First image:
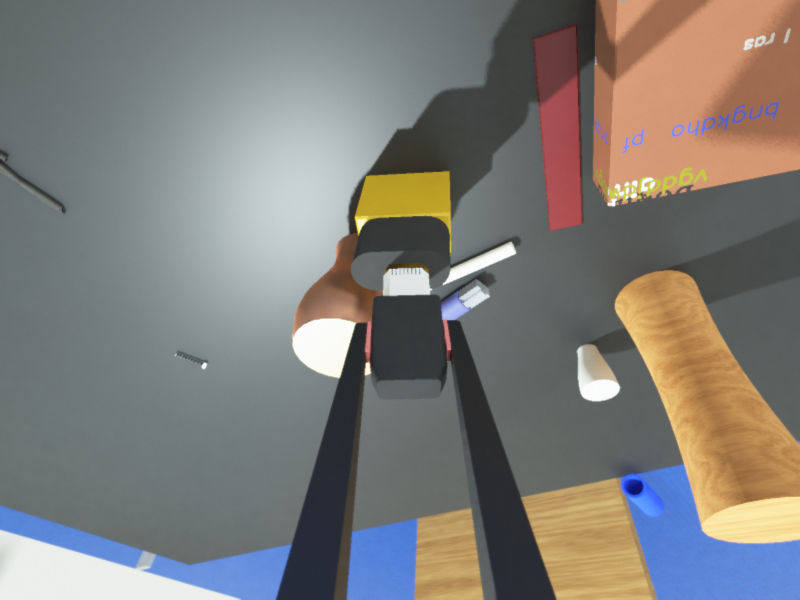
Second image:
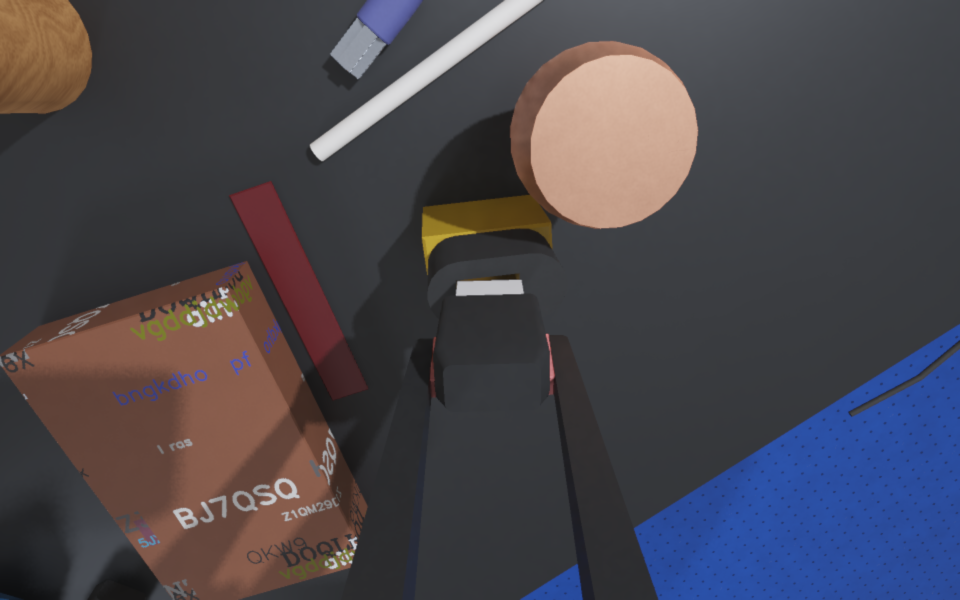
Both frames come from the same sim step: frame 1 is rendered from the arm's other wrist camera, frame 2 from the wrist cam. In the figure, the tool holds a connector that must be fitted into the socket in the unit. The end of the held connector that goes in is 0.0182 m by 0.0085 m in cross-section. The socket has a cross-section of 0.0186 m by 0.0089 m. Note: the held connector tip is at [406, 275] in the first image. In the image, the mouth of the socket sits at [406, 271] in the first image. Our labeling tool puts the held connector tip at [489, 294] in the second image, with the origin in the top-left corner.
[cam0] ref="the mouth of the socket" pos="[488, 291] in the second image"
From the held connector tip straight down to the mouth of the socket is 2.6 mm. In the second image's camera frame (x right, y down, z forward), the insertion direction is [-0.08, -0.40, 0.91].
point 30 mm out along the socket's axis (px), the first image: [401, 325]
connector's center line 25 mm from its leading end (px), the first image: [407, 321]
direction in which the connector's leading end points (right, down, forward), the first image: [-0.01, -0.71, 0.70]
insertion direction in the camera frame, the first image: [0.07, -0.69, 0.72]
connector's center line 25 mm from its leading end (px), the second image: [490, 330]
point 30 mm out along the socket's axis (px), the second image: [499, 337]
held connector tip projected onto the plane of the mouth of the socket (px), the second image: [489, 290]
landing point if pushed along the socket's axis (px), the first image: [406, 271]
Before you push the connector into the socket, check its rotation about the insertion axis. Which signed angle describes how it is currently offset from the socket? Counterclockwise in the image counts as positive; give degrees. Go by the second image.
-4°
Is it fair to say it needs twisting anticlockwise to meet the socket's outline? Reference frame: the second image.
Yes
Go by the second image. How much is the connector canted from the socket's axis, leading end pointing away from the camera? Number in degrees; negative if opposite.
3
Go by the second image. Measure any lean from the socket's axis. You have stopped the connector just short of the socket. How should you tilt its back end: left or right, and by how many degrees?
Right, 4°
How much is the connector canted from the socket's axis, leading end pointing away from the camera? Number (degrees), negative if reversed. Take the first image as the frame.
-1
